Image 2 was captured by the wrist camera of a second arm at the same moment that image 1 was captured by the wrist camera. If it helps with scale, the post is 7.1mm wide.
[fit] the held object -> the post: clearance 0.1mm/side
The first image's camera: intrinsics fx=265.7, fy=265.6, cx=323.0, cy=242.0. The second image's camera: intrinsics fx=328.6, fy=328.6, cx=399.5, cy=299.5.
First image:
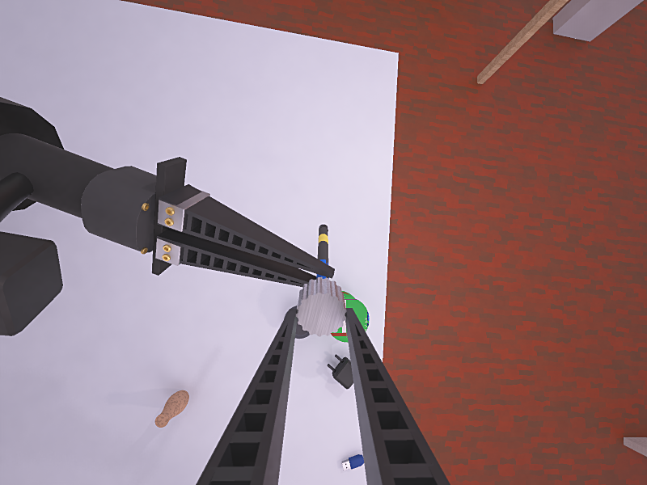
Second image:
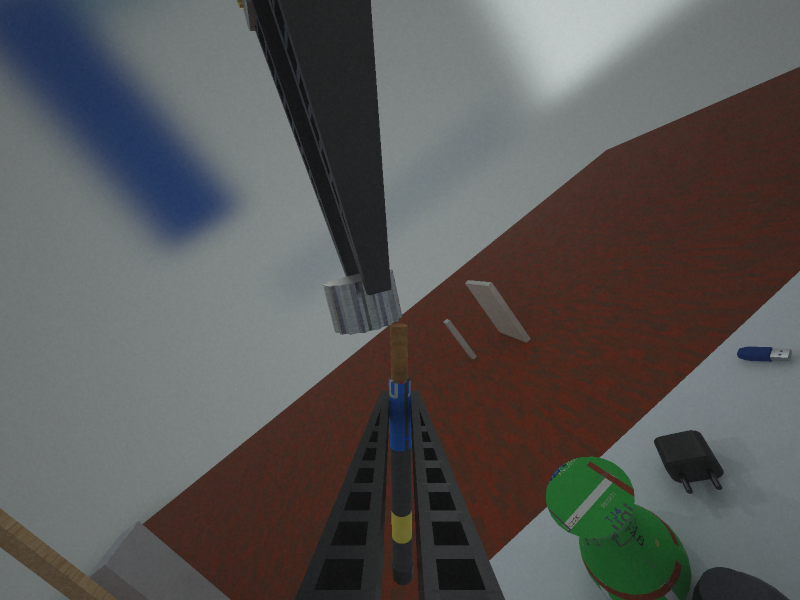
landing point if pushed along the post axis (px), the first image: (321, 295)

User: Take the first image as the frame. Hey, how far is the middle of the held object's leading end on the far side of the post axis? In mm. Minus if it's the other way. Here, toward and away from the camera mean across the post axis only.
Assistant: -12.7

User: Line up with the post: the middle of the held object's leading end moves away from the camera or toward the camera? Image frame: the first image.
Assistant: away
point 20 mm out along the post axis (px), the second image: (397, 276)
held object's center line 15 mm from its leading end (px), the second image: (359, 285)
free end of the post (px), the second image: (398, 325)
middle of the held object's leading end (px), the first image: (321, 297)
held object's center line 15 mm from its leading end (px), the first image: (321, 311)
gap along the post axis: 2.7 mm

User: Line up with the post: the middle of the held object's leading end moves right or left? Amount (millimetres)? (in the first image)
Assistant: right, 0.8 mm
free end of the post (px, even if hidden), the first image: (322, 310)
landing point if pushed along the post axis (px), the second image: (368, 328)

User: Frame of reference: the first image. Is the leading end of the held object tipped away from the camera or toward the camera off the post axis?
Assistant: away

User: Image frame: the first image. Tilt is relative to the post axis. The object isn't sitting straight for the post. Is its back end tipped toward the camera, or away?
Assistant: Toward
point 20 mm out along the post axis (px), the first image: (321, 335)
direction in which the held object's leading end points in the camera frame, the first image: [-0.01, -0.31, 0.95]
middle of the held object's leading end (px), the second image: (368, 322)

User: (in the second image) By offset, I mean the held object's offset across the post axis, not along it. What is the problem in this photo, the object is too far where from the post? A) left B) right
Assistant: A

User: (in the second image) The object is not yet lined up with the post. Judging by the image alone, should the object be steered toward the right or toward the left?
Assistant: Toward the right

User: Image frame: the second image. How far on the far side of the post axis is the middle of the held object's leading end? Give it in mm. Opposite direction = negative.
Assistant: -4.2

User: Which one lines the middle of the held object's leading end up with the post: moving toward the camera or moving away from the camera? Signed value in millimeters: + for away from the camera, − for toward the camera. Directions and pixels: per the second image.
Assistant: 4.2
